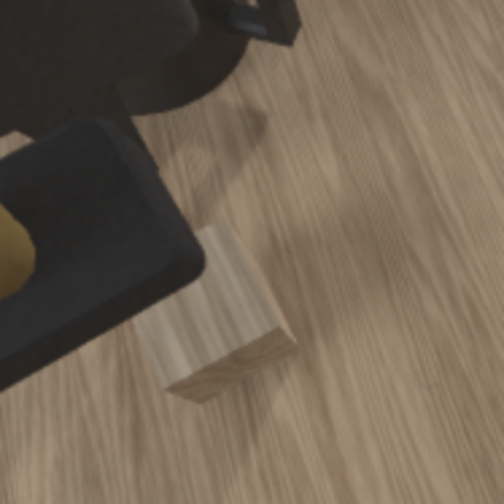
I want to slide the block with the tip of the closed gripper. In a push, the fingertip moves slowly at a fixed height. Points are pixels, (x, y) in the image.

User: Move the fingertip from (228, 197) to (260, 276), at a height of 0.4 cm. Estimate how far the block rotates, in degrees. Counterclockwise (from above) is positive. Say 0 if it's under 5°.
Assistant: -24
